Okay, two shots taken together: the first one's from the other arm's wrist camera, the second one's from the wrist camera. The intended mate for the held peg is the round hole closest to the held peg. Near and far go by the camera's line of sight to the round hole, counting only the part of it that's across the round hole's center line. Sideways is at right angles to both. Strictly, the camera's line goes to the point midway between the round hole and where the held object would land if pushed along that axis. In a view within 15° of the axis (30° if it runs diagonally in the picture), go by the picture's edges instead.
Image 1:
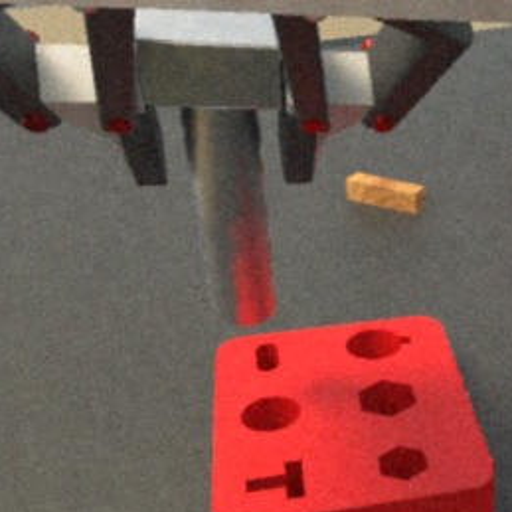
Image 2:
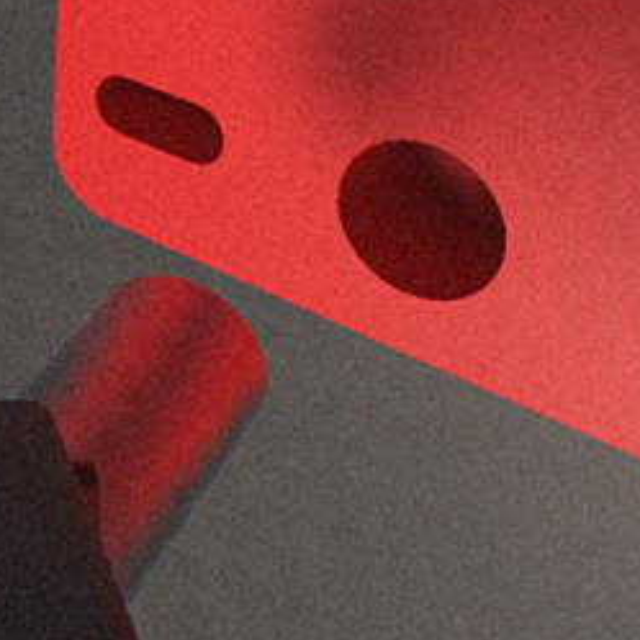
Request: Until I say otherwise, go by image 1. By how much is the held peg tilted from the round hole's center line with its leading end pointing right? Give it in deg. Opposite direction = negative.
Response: -4
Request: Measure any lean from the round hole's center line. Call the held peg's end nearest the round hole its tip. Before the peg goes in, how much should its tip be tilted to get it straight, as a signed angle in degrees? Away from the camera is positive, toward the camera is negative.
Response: -12°
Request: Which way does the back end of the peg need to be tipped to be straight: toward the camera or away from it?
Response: The back end needs to be tipped away from the camera.
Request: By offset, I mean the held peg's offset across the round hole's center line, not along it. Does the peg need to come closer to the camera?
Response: Yes.
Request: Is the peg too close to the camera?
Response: No.
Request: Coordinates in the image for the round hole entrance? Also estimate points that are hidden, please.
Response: (270, 413)
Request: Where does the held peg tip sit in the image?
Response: (244, 305)
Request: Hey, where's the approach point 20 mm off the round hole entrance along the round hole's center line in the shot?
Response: (258, 358)
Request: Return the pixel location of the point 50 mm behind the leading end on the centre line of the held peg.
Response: (223, 138)
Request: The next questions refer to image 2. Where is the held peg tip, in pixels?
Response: (174, 360)
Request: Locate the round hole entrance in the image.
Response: (418, 221)
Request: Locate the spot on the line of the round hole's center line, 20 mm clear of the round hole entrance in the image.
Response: (318, 311)
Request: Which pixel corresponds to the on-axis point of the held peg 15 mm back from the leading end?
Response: (108, 445)
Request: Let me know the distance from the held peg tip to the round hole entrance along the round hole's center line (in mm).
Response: 34 mm
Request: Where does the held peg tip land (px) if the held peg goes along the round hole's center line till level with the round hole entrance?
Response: (356, 207)
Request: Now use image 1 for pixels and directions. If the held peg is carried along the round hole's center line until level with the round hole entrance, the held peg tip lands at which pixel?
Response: (266, 401)
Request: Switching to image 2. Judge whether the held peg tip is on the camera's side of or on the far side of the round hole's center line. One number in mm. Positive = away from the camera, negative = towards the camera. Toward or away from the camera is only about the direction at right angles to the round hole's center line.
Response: 5
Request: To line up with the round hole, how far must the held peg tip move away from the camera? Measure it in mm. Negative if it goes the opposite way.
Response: -5
